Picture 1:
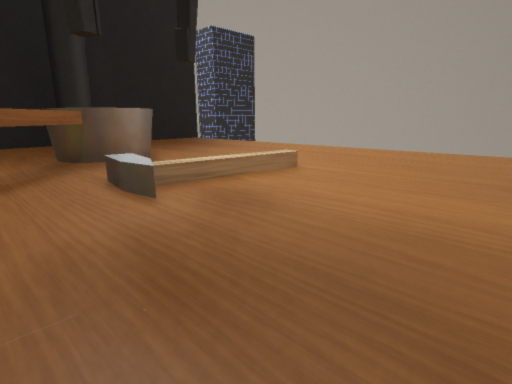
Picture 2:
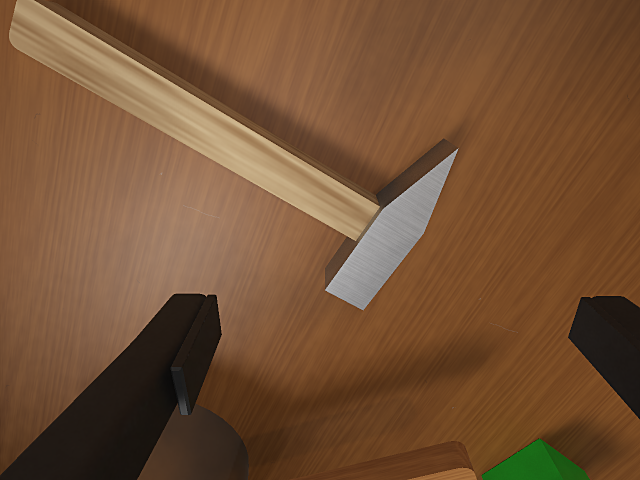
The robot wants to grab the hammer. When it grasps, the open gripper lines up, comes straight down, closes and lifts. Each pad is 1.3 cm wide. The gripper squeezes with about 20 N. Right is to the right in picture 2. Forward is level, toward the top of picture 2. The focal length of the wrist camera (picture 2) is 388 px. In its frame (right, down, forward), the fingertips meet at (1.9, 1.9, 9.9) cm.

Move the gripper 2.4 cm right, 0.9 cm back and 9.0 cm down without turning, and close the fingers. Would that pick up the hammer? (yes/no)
no

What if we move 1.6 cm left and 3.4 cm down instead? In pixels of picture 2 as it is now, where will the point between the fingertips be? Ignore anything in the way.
(331, 254)

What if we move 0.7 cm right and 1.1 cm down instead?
(414, 292)

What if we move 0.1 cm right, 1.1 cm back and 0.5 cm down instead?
(393, 335)
